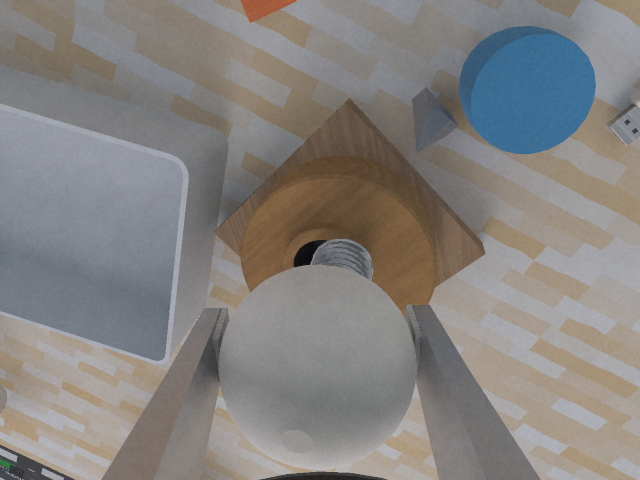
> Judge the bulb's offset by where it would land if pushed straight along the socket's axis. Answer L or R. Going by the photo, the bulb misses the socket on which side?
R
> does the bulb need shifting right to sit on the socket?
no
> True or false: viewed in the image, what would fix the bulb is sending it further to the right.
False
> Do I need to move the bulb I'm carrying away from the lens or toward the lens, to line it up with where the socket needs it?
I need to move it away from the lens.
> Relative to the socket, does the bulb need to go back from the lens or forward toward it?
Back from the lens, 8.1 mm.
